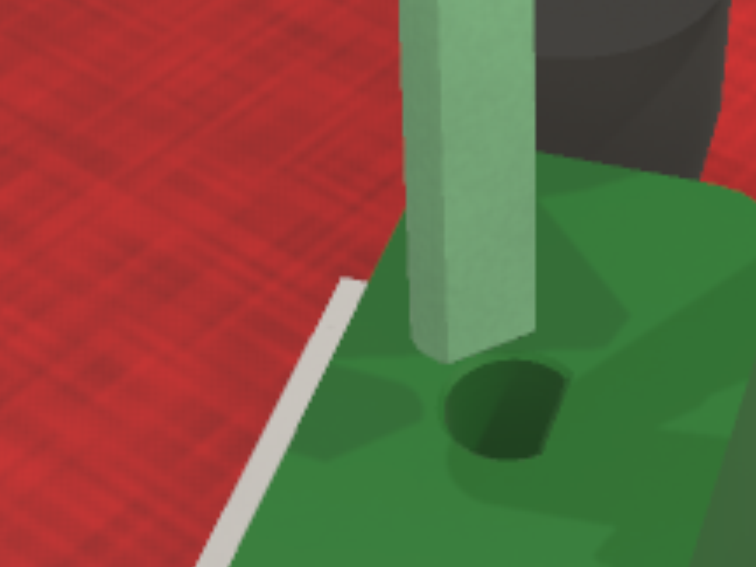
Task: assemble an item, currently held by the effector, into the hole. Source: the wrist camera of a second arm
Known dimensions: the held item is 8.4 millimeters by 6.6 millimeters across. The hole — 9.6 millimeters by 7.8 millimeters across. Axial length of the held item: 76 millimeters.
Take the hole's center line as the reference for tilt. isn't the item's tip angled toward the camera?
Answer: yes

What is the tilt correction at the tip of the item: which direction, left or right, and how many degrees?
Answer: Right, 2°

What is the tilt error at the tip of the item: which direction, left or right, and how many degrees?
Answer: Left, 2°

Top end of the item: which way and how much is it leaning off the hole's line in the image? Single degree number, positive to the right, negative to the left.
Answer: 2°

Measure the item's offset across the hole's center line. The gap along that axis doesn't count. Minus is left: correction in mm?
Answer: 2 mm

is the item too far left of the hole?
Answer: yes

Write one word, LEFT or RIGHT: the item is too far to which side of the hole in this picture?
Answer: LEFT

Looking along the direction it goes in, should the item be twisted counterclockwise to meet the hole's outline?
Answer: Yes.

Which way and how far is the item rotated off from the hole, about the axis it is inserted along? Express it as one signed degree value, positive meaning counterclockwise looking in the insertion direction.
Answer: -40°

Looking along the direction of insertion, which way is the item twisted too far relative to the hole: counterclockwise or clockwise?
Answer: clockwise

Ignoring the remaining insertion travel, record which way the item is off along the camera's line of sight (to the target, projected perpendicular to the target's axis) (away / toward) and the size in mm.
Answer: Toward, 2 mm
